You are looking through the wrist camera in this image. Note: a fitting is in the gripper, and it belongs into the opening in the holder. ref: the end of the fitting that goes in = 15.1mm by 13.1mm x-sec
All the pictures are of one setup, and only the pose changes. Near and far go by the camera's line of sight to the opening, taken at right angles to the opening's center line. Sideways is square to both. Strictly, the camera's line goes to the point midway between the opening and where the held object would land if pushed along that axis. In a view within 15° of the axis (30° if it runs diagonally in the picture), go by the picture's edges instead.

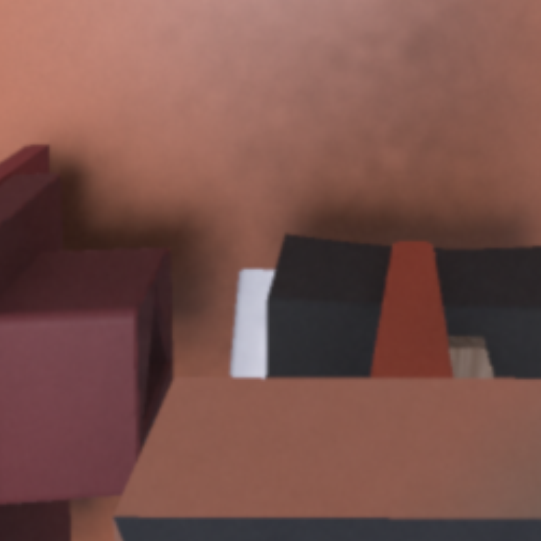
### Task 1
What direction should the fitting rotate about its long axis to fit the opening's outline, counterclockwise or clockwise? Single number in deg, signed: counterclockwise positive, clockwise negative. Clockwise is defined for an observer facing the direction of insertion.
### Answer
-7.9
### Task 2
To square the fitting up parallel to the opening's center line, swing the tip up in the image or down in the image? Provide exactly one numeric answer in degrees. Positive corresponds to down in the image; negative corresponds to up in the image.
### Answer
4.1
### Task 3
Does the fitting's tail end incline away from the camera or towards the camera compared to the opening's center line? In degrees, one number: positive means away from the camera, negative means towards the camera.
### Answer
-3.0

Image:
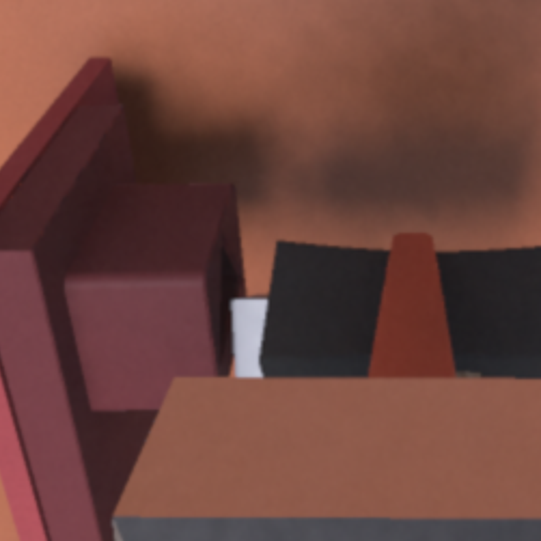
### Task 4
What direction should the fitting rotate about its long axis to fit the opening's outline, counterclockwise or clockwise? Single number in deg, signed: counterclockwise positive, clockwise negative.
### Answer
-19.2
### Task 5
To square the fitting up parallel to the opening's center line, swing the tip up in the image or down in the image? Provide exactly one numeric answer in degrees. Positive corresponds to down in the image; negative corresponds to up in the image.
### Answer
1.2
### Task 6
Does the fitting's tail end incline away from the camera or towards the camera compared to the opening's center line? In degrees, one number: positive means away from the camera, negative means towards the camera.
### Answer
-1.1

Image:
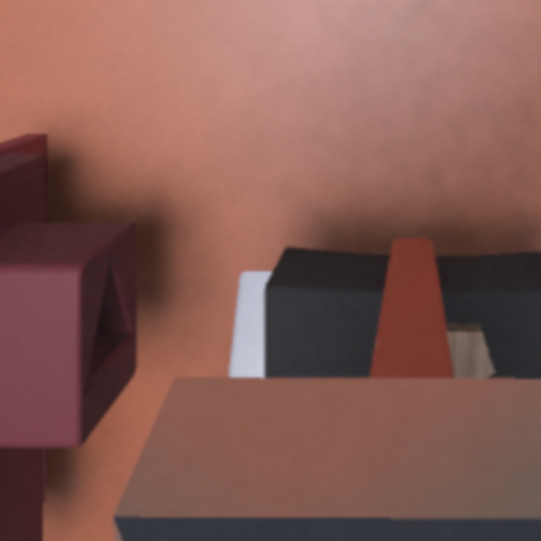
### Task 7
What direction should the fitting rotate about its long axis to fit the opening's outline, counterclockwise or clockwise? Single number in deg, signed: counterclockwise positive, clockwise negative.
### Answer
0.0
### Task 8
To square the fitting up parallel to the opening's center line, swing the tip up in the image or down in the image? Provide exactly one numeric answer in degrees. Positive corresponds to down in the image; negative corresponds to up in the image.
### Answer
0.2
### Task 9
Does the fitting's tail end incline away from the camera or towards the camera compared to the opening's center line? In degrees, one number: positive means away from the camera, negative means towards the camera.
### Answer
-0.3

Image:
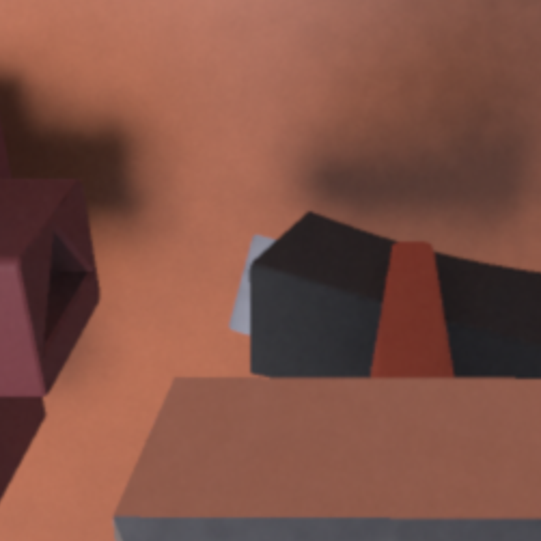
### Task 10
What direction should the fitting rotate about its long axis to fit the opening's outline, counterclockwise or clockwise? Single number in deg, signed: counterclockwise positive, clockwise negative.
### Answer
7.3
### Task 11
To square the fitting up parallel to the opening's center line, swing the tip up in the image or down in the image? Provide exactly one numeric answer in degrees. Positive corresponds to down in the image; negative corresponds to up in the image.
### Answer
13.2
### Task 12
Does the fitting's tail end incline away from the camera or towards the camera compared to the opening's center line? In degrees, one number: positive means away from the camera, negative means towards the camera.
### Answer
-17.3

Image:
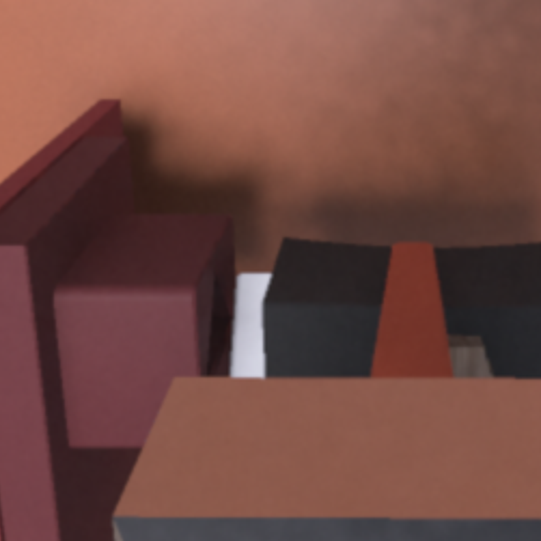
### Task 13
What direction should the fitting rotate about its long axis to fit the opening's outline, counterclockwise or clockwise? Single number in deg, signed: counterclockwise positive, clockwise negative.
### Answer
0.0
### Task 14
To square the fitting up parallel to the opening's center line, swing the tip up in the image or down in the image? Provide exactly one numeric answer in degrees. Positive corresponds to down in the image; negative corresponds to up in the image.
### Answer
0.0
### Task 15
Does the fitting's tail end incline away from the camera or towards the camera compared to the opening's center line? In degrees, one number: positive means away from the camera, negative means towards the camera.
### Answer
0.0

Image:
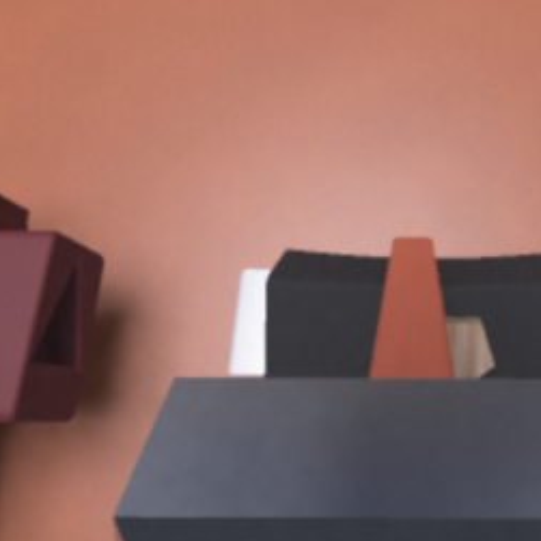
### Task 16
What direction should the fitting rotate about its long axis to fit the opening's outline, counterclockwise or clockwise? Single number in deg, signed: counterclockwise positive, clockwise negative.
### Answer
-23.6
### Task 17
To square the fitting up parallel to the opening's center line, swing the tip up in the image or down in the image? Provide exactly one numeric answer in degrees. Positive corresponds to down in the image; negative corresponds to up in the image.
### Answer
-0.3
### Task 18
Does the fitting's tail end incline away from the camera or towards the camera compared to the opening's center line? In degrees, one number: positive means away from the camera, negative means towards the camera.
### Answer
-0.5
